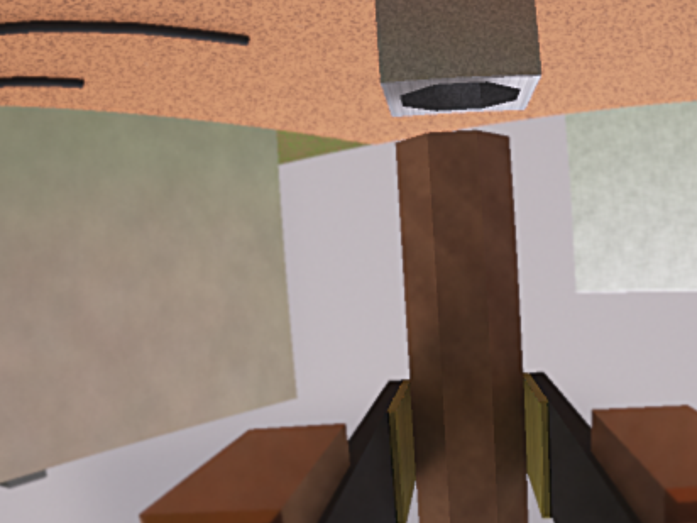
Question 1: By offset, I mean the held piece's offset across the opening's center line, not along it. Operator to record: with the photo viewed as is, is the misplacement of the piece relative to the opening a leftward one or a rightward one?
Leftward
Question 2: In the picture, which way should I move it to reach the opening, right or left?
right
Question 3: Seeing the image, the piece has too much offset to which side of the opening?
The left
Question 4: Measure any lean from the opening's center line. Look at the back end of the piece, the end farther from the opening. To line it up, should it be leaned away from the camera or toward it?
Away
